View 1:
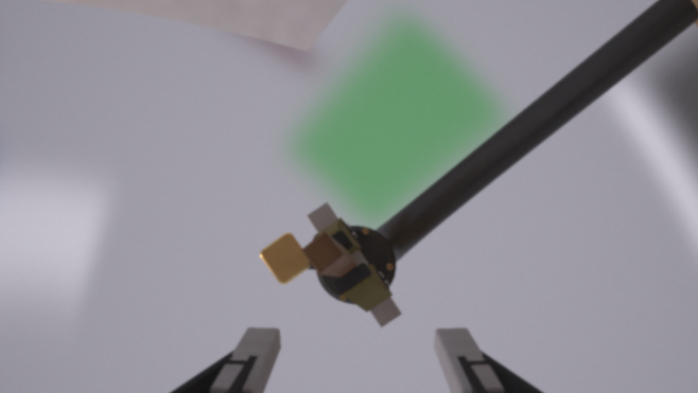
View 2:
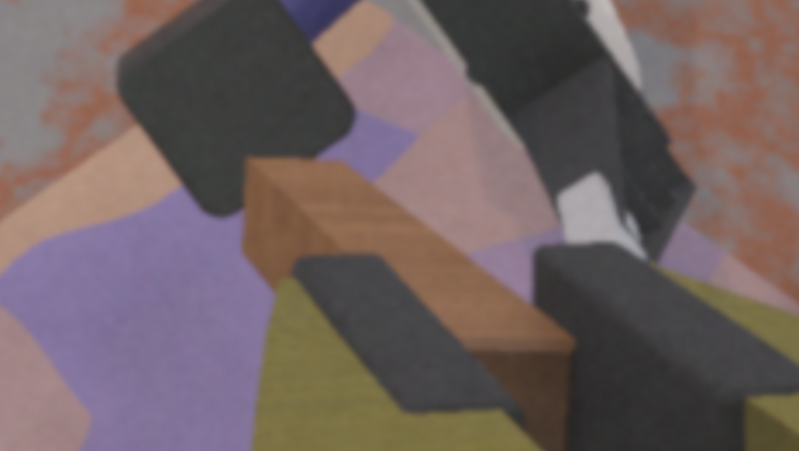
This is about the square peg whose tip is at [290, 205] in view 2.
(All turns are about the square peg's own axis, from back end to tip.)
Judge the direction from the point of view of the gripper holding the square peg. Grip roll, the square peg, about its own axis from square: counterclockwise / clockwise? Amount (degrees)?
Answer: Clockwise, 5°
